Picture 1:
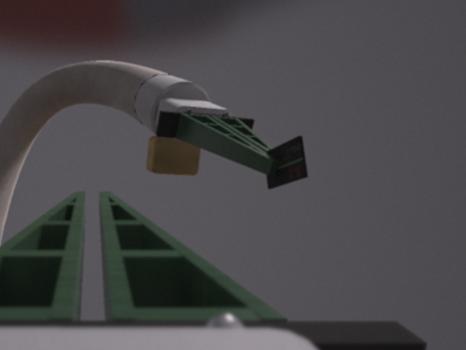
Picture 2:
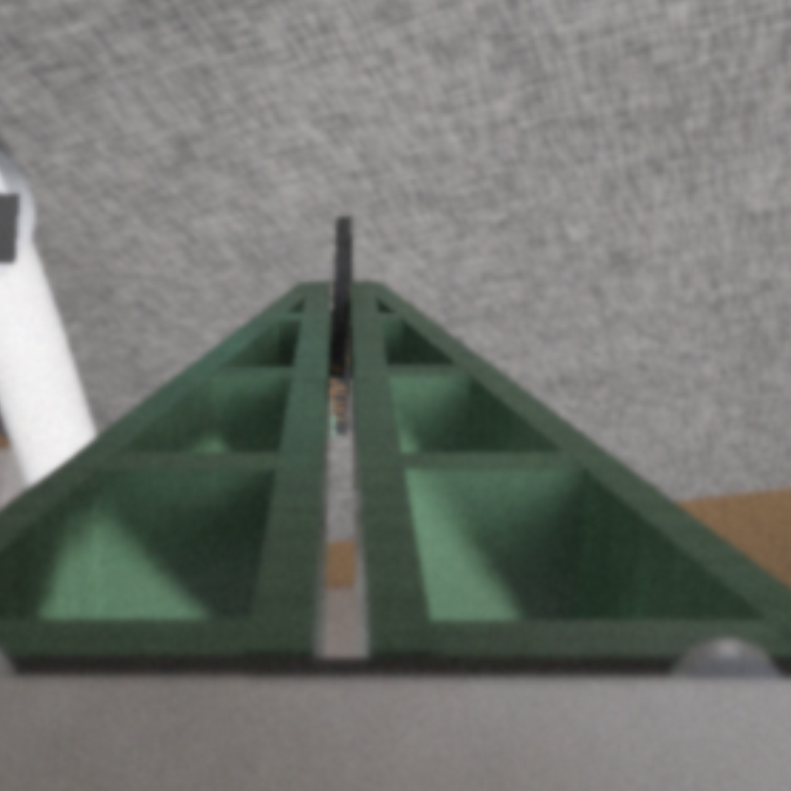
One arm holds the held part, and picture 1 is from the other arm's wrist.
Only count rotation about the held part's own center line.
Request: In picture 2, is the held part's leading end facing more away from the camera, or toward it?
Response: Away

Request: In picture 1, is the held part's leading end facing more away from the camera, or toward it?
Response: Toward

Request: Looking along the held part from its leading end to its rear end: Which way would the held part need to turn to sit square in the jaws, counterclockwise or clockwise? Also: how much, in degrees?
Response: Clockwise, 3°
